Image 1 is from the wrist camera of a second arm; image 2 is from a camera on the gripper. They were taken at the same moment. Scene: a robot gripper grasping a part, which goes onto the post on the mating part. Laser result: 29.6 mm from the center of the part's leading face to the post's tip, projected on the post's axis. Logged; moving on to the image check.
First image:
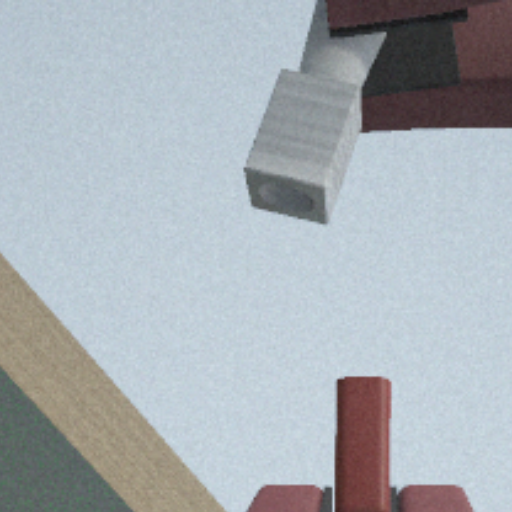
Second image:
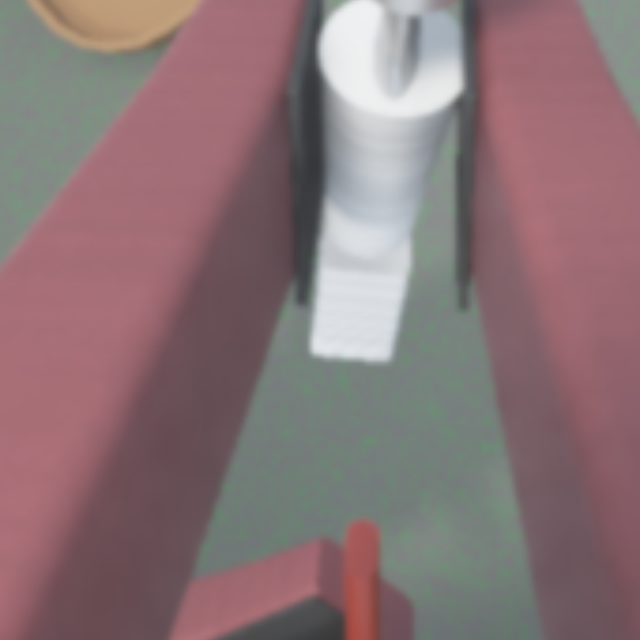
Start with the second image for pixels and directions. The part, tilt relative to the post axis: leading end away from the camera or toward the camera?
away

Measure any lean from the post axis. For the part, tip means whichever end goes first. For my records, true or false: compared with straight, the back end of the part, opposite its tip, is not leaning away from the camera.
True

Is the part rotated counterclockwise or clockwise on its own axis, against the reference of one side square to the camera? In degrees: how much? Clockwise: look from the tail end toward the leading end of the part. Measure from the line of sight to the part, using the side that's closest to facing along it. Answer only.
counterclockwise, 4.1°

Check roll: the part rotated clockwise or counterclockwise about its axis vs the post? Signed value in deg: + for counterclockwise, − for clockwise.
0.0

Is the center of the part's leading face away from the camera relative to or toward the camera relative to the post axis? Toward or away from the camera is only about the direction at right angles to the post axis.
away

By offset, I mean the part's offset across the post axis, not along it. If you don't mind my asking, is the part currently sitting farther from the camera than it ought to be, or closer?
farther

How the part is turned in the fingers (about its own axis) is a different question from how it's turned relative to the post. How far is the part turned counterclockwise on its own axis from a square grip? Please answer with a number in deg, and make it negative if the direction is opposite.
-0.9
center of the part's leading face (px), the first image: (286, 198)
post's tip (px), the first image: (363, 382)
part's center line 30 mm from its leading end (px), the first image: (340, 47)
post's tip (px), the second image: (361, 548)
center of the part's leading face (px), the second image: (354, 307)
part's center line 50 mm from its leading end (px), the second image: (400, 24)
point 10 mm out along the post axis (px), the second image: (360, 498)
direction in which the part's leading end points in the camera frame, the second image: [-0.11, 0.58, 0.80]
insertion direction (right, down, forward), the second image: [-0.01, 0.78, 0.62]
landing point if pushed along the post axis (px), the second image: (359, 468)
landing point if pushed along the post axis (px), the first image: (282, 379)
